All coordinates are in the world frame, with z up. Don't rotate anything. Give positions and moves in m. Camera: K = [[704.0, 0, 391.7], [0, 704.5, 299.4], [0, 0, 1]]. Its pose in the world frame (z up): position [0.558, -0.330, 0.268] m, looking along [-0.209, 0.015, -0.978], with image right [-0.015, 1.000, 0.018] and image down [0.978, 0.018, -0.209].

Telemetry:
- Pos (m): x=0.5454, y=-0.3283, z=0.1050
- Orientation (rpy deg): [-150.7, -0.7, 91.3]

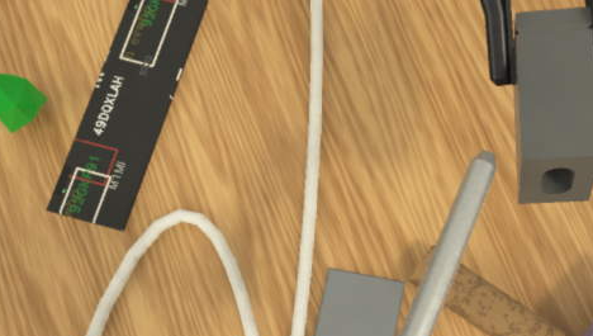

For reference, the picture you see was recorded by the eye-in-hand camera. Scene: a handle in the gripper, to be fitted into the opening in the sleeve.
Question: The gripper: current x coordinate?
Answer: 0.5454 m
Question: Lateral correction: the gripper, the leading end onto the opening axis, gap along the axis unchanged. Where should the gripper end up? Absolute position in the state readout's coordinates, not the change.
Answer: x=0.5464, y=-0.3078, z=0.0916
